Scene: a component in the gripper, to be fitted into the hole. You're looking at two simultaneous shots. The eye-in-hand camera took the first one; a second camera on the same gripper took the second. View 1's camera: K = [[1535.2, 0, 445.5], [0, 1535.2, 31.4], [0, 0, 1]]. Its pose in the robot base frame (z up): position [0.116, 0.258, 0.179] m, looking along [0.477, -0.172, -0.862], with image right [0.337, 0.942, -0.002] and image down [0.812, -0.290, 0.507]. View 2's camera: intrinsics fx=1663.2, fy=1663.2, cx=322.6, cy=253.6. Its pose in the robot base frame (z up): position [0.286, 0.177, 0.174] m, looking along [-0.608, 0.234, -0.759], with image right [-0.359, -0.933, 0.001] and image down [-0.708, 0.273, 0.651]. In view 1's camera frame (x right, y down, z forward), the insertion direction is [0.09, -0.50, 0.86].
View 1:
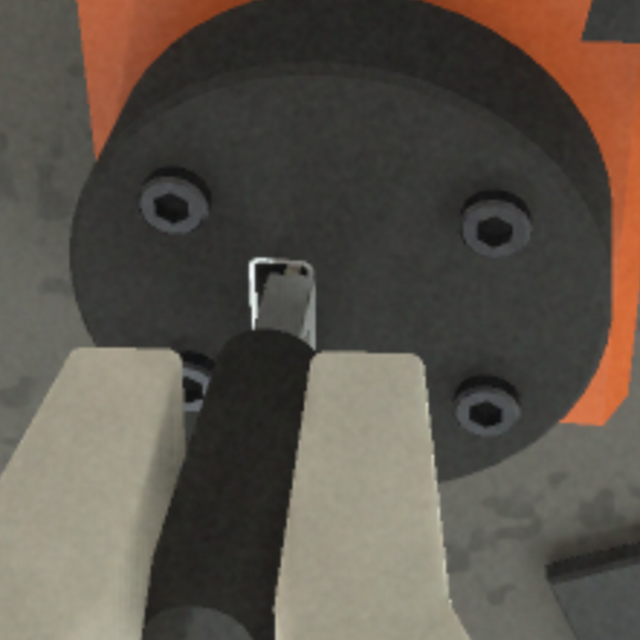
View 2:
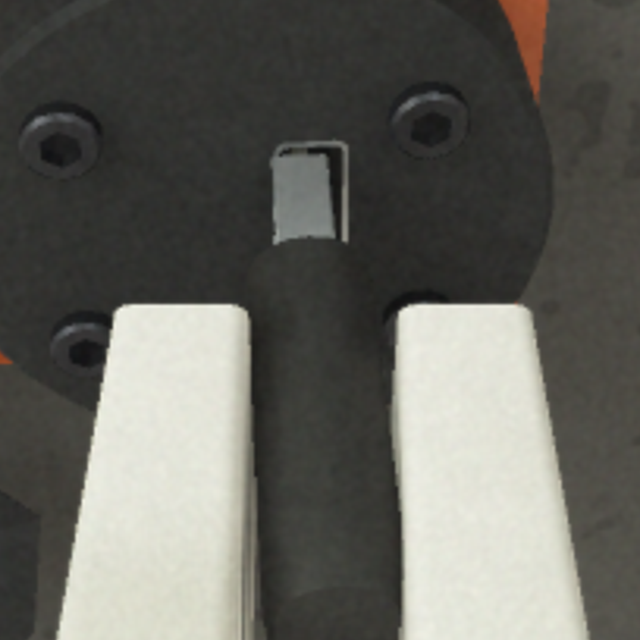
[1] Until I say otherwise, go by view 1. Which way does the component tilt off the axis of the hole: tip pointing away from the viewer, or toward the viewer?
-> Away
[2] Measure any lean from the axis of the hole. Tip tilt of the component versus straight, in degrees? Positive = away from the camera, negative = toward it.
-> +5°
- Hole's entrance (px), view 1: (283, 315)
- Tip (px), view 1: (293, 325)
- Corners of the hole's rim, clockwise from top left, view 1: (253, 261), (308, 265), (311, 366), (259, 362)
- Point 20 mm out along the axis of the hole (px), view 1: (240, 470)
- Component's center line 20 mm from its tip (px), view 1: (256, 468)
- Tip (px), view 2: (299, 206)
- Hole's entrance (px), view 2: (311, 206)
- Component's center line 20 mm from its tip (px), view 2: (315, 390)
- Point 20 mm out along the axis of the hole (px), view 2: (334, 373)
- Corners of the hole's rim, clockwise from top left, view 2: (279, 148), (342, 144), (342, 262), (282, 265)
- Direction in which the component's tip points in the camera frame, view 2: [-0.07, -0.71, 0.70]
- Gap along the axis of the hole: 0.7 mm
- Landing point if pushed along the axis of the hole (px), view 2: (299, 201)
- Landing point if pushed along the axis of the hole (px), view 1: (294, 320)
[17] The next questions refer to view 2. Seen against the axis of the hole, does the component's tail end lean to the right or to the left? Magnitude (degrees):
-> 2° left
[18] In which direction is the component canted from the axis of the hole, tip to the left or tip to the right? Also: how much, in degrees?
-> 2° right
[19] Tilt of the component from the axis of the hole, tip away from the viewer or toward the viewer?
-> Toward
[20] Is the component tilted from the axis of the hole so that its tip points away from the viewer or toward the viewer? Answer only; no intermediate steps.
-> Toward
